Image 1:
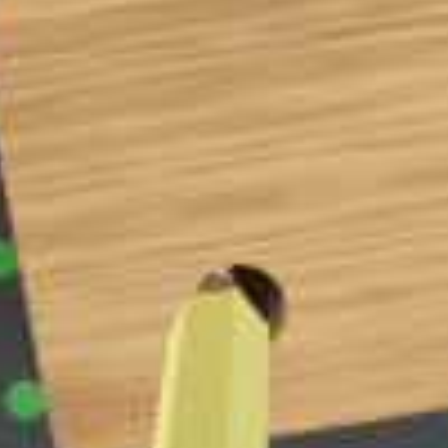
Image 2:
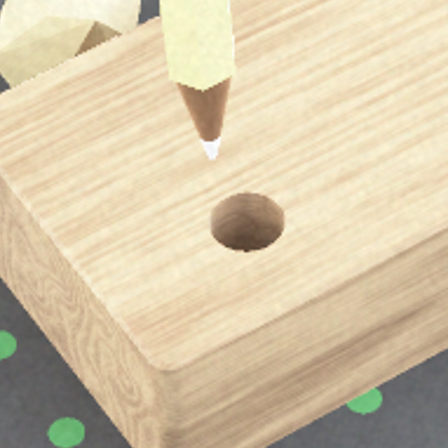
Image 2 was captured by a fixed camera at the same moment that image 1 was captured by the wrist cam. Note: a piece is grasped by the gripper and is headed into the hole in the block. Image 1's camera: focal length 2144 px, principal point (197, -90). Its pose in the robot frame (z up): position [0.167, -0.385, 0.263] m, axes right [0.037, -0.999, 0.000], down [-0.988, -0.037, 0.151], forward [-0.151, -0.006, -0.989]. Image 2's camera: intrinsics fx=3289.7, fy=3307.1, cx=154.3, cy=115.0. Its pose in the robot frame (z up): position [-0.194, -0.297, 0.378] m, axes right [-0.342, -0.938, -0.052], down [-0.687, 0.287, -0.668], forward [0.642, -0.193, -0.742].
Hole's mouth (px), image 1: (240, 309)
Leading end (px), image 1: (223, 273)
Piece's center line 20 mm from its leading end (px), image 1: (218, 336)
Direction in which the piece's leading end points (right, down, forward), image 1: [0.04, -0.15, 0.99]
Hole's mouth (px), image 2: (247, 221)
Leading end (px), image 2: (212, 156)
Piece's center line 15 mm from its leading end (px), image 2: (204, 84)
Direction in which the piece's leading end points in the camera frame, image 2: [0.09, 0.66, 0.75]
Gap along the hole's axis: 7.6 mm
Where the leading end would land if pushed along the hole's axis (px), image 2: (214, 192)
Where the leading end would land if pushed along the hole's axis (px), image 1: (222, 251)

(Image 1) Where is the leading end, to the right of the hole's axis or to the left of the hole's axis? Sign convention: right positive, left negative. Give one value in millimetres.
-1.7

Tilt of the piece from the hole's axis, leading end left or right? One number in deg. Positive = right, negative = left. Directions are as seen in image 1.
2

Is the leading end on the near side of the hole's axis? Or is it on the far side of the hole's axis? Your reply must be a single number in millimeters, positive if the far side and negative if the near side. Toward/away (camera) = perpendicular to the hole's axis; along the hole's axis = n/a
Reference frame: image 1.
-6.9

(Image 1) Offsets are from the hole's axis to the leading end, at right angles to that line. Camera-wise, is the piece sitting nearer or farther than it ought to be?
nearer

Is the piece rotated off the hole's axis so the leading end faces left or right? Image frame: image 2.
Right

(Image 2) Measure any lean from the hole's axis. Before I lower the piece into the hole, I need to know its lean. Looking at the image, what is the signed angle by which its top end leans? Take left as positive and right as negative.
2°
